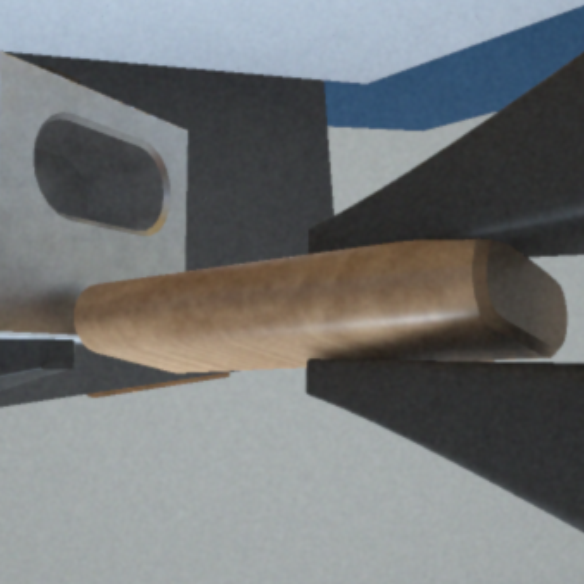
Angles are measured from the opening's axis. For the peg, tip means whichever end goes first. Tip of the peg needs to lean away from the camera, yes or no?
No
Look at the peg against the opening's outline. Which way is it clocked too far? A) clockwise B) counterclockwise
A
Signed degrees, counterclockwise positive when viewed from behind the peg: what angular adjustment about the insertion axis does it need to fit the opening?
+11
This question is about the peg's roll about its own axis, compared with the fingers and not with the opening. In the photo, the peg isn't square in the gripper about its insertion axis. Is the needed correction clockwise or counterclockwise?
Counterclockwise
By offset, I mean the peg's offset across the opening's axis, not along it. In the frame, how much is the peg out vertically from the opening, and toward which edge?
26.9 mm, toward the bottom edge
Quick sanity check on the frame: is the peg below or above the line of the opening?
Below
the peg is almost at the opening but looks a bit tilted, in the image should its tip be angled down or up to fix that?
its tip should be angled up.
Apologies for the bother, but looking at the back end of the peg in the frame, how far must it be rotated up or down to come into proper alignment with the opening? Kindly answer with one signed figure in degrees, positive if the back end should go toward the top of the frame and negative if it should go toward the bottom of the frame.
-4°
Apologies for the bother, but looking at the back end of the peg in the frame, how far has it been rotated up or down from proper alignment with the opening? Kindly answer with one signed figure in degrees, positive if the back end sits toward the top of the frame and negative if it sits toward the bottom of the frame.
+4°
